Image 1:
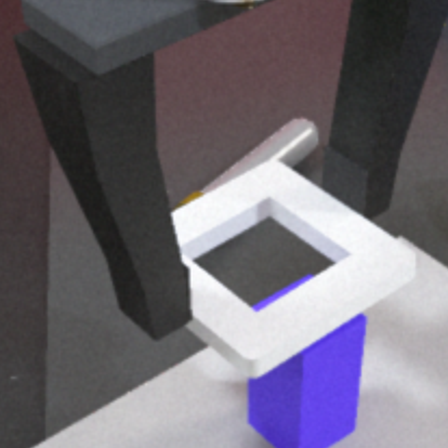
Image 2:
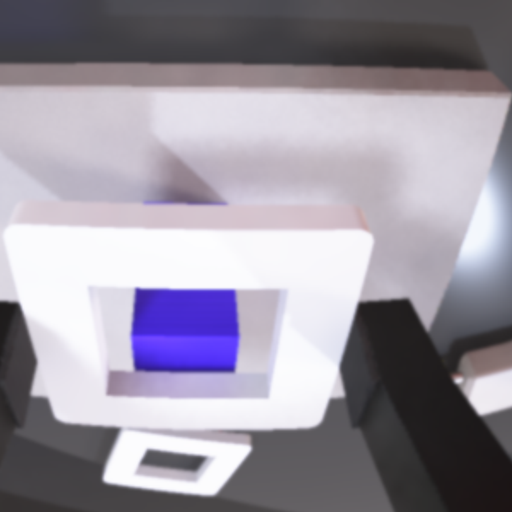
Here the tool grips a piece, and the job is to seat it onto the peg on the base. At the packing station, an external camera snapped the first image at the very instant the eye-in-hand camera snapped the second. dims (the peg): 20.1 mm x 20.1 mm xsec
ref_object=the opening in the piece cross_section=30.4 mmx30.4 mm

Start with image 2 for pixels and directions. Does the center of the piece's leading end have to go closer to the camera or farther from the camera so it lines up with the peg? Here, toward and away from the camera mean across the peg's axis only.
Farther

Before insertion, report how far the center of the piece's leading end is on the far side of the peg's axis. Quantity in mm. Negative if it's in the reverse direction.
-16.6

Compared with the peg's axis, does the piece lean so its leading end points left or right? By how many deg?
1° right

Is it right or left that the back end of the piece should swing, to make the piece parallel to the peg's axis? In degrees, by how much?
1° right

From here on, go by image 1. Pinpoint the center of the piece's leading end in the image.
(263, 271)

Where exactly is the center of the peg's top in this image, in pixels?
(307, 313)

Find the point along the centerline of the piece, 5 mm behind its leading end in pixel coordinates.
(263, 255)

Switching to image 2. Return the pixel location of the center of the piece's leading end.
(188, 322)

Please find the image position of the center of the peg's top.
(184, 368)

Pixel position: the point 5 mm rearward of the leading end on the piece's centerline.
(187, 344)

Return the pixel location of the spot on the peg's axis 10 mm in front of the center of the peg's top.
(184, 410)

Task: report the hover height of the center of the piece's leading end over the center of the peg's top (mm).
2.0

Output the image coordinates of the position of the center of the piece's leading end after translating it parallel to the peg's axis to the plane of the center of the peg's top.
(188, 314)

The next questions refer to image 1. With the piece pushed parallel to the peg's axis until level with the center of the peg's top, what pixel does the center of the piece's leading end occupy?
(263, 277)

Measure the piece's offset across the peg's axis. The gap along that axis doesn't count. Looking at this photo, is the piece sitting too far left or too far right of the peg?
It's sitting too far left.
